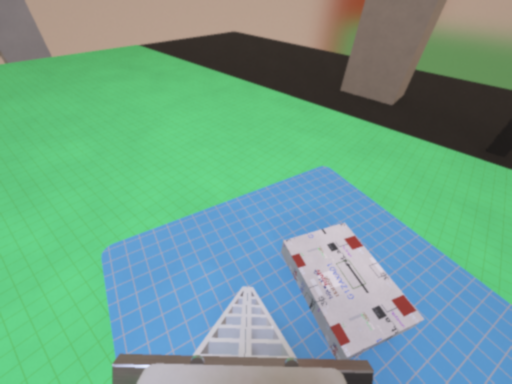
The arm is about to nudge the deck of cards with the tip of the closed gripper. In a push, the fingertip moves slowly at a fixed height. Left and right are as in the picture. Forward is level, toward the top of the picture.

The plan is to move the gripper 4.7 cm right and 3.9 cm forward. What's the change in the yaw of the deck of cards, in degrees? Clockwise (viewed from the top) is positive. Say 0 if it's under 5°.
23

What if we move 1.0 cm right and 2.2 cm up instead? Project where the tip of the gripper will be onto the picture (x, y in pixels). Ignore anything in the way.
(265, 273)

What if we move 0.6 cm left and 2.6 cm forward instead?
(240, 256)

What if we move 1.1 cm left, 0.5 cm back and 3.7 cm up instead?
(229, 268)
